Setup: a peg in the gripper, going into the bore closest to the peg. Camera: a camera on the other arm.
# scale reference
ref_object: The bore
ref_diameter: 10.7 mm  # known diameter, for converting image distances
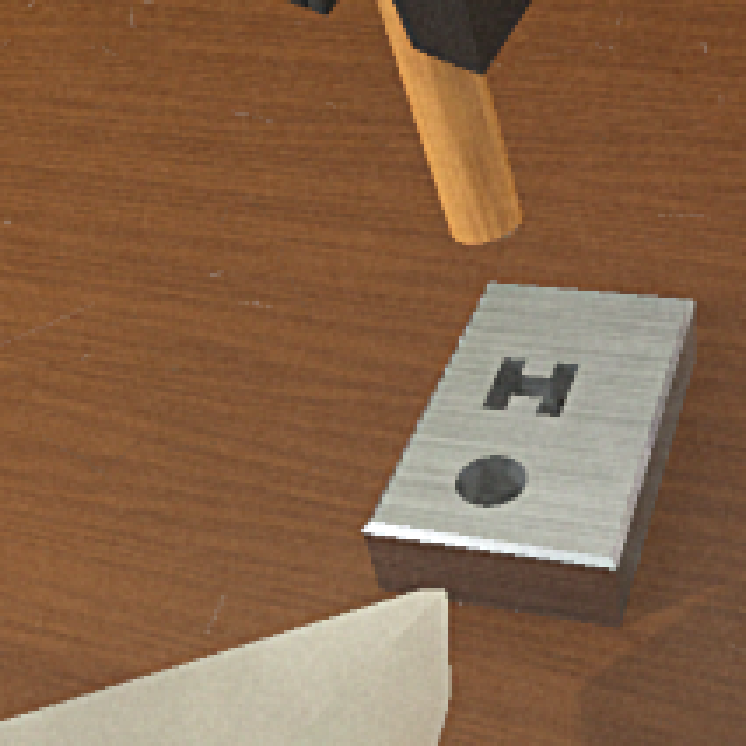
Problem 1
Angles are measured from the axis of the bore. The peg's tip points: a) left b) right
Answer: b
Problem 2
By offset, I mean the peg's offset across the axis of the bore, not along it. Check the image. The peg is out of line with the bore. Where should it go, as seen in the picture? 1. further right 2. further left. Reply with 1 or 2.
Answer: 2
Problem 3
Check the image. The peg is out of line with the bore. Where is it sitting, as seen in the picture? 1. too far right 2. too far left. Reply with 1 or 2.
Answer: 1
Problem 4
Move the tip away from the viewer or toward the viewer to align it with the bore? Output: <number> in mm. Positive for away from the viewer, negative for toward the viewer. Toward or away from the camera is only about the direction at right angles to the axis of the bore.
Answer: 5.4
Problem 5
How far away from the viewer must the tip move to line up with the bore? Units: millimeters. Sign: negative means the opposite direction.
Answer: 5.4
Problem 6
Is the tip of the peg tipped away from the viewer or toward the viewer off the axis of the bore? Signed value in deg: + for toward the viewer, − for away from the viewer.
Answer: 5.3
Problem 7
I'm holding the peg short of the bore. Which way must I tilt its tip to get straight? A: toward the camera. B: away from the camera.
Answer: B
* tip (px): (488, 228)
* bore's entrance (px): (491, 480)
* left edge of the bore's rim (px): (455, 486)
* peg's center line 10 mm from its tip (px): (464, 147)
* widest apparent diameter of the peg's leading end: 62 px
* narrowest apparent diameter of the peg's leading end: 29 px
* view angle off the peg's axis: 63.8°
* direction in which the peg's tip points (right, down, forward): [0.23, 0.71, 0.66]
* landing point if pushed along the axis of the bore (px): (526, 502)
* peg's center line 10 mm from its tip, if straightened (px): (477, 148)
